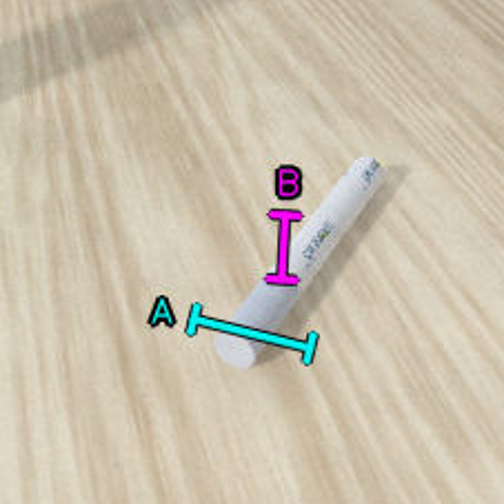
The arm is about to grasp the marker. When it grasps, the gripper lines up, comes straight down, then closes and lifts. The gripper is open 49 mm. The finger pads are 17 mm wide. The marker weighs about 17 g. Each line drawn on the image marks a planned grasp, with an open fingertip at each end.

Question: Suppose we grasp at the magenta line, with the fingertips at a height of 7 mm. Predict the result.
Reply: A finger hits the marker on the way in.
